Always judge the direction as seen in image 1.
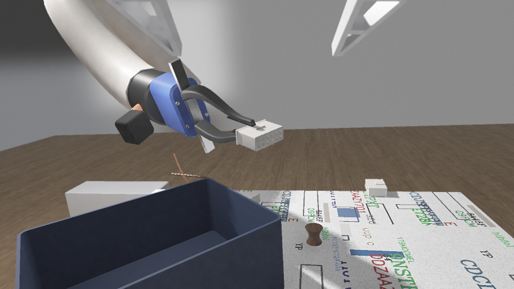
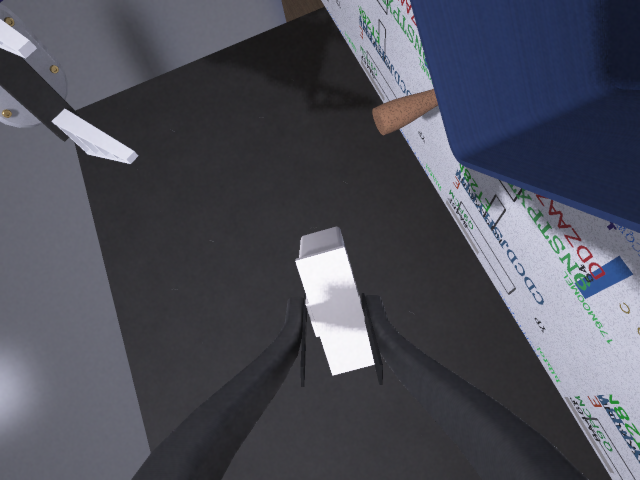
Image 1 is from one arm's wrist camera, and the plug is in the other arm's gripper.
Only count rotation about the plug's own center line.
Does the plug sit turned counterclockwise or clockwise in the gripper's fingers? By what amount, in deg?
15 degrees clockwise
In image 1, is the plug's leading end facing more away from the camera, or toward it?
toward
